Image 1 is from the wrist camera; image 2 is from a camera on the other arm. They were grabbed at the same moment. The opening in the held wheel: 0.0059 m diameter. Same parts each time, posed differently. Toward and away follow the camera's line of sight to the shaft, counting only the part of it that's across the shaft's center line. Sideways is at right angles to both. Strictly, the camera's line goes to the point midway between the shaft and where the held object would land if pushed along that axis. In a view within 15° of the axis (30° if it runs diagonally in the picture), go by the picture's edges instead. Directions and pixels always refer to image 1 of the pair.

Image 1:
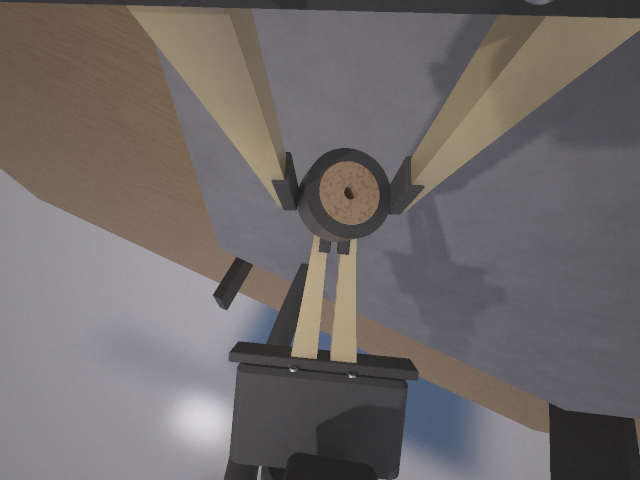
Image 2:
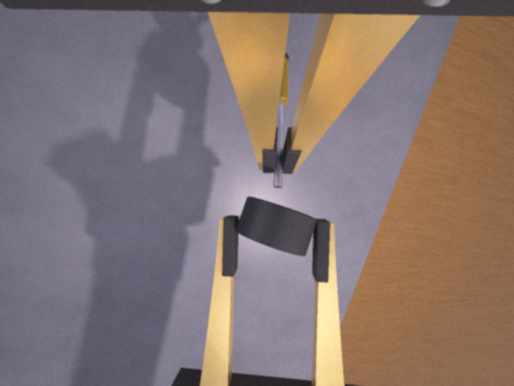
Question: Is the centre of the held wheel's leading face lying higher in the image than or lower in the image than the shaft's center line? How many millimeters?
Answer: Higher, 2 mm
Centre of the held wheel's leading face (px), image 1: (335, 202)

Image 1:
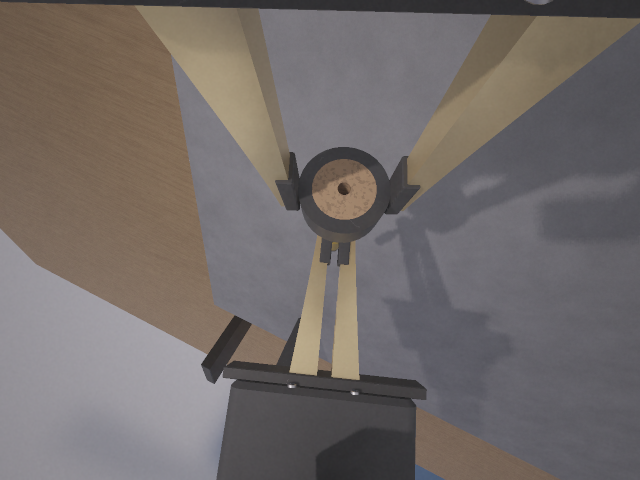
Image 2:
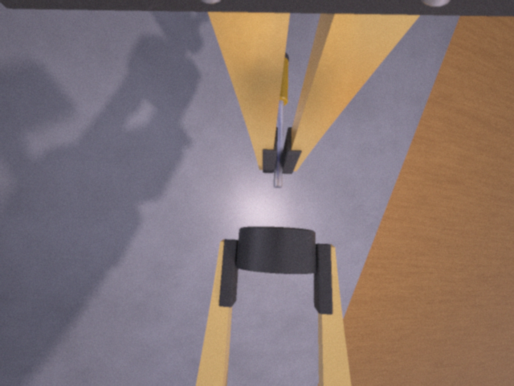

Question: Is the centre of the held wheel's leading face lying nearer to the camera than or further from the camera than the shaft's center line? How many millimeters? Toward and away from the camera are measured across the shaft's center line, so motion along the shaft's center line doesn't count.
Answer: 0 mm
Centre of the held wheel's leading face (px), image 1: (341, 204)

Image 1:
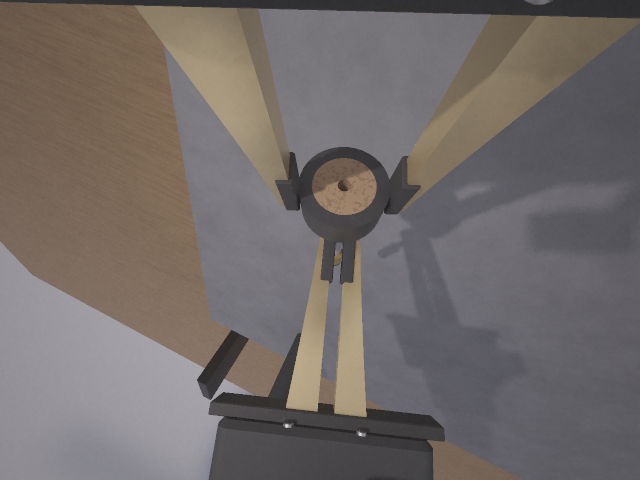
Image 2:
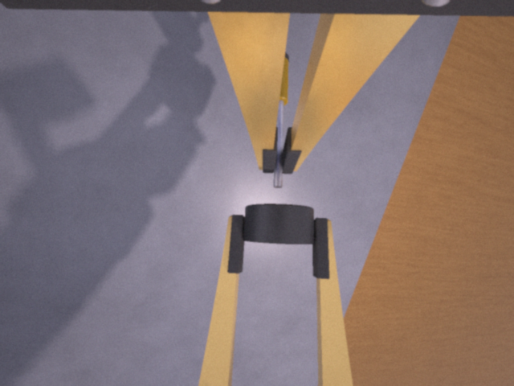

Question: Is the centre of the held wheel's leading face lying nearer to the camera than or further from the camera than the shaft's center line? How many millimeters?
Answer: Further, 10 mm
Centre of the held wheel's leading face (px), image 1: (341, 205)

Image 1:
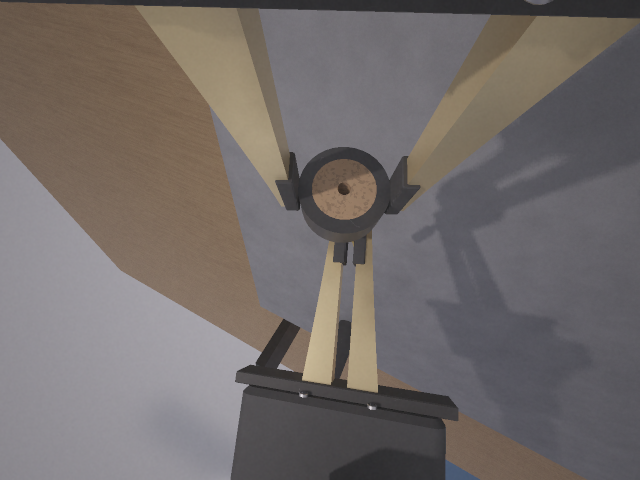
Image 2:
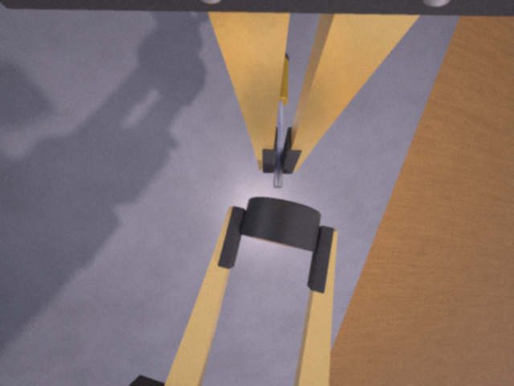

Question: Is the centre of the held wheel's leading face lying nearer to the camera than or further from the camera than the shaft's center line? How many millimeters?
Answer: Further, 2 mm
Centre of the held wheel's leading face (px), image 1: (341, 204)

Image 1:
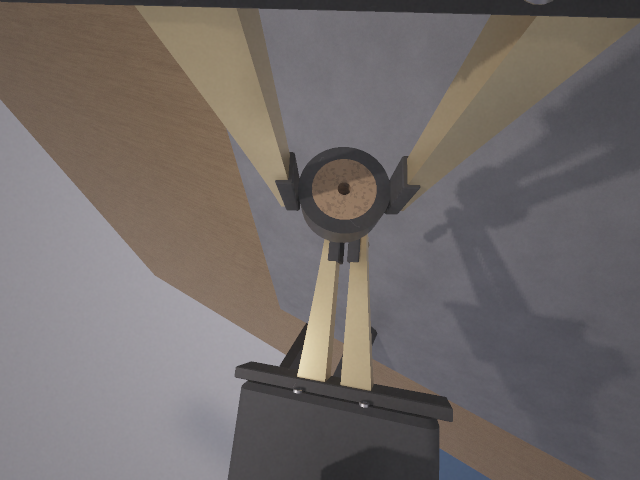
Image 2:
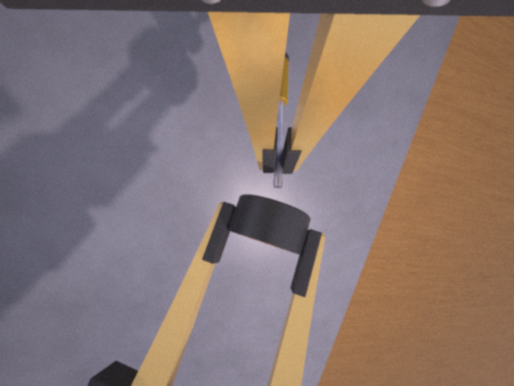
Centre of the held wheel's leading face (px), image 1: (341, 204)

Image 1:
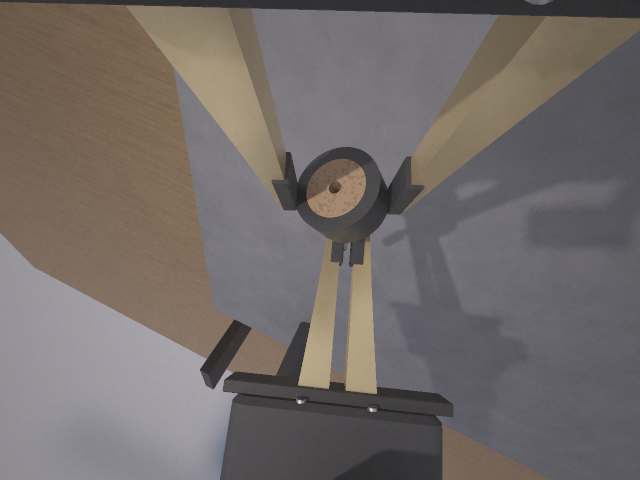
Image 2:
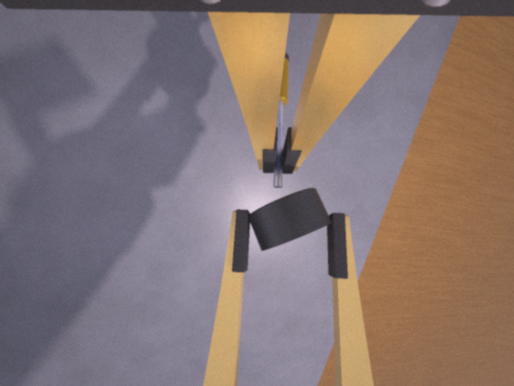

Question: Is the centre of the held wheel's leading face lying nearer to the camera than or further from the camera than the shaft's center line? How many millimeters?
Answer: 0 mm
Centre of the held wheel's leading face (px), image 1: (349, 204)
